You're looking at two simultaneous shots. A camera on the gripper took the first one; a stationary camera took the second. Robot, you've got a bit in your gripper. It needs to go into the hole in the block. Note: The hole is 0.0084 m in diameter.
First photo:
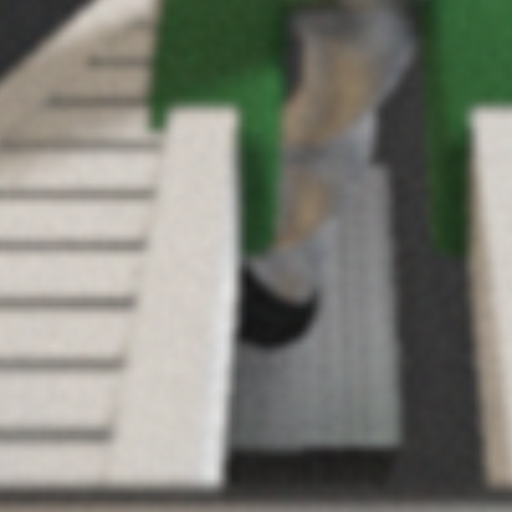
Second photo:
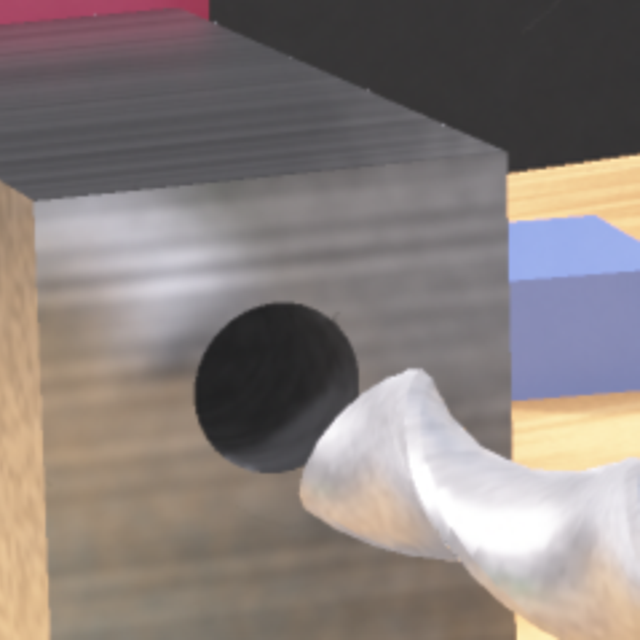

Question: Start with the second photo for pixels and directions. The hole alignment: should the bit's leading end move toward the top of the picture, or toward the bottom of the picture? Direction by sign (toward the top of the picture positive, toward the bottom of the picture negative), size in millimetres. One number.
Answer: 0.0
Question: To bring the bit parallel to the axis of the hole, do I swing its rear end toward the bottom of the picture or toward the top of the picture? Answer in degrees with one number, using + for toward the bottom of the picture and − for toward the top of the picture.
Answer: 4
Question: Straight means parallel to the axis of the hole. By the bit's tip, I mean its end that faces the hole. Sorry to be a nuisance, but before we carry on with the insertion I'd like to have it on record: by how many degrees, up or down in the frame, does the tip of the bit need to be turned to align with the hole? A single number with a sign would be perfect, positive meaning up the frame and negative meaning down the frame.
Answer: +4°
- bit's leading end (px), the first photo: (273, 260)
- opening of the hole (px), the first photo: (269, 301)
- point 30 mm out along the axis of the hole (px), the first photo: (282, 164)
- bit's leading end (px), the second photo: (364, 443)
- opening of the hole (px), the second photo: (276, 388)
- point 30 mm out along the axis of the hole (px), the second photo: (562, 570)
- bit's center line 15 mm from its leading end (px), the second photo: (516, 510)
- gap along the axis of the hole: 10.2 mm
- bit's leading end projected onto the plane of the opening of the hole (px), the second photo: (277, 387)
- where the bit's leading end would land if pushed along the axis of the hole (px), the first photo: (270, 301)
